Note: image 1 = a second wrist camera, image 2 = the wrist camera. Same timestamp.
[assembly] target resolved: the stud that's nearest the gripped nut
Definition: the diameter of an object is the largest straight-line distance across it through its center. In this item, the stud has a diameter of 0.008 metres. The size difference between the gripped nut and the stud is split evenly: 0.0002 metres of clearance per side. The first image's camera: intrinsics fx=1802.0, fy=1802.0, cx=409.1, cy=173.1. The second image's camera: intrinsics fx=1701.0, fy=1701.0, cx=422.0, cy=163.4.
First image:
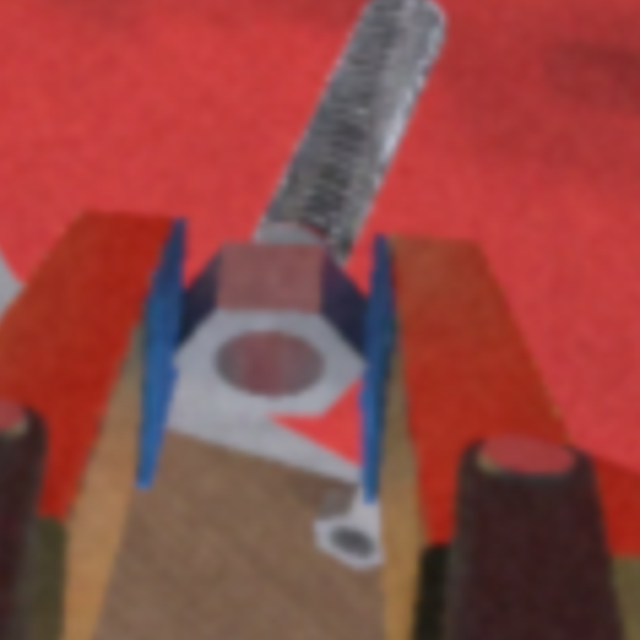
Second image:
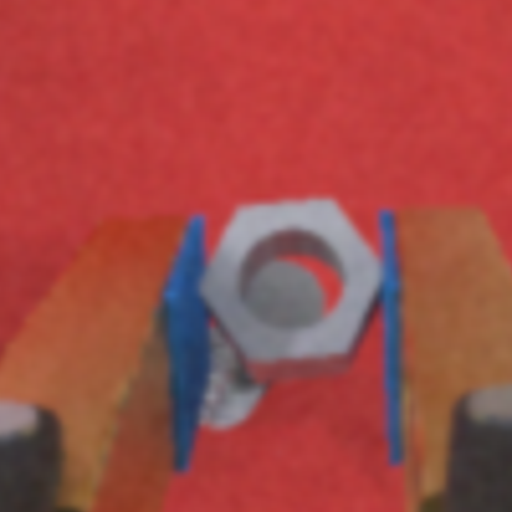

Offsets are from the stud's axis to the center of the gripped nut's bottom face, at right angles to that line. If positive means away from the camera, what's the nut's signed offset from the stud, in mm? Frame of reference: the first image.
-1.8 mm
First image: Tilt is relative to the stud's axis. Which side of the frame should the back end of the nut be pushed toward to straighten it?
Left
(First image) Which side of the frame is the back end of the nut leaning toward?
Right
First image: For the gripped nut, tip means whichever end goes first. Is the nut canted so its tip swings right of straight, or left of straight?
Left
